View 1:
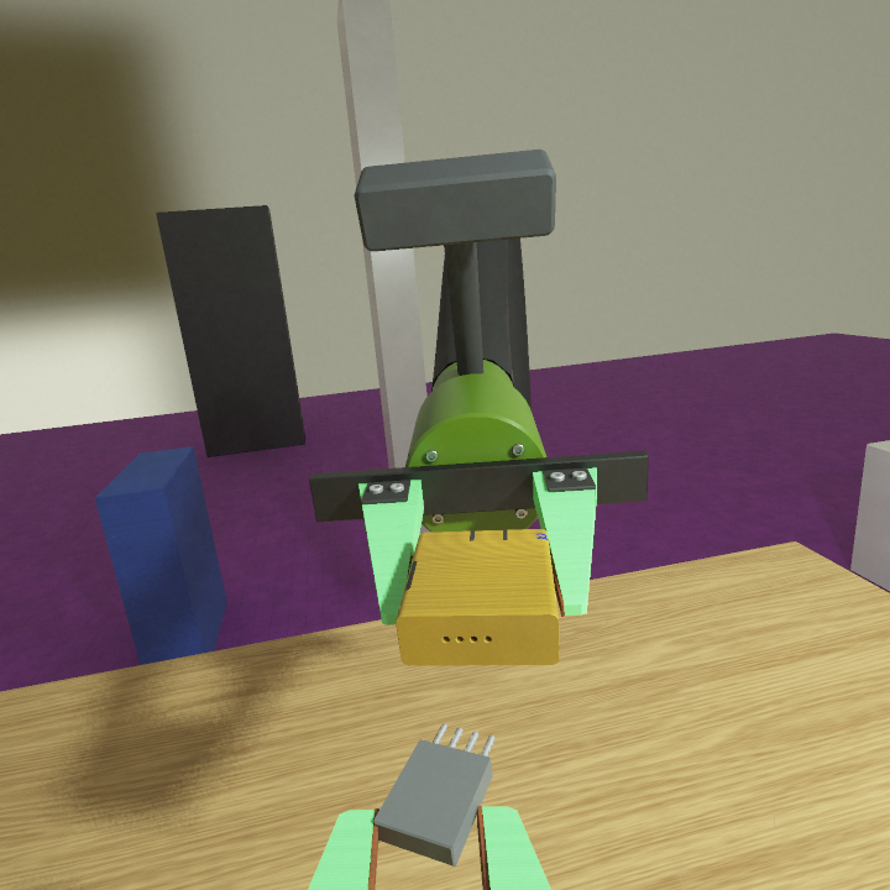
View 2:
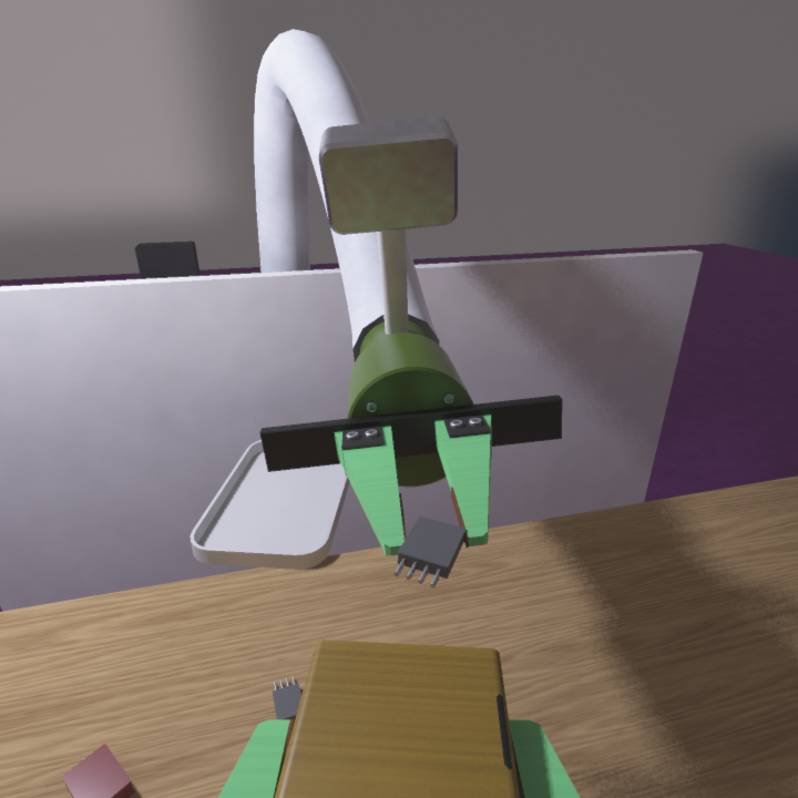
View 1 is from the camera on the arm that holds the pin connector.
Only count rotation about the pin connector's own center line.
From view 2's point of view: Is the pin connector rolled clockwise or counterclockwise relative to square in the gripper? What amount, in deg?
Clockwise, 8°
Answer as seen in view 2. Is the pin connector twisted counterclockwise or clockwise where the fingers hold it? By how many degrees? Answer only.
Clockwise, 8°
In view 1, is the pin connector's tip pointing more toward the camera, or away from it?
Away
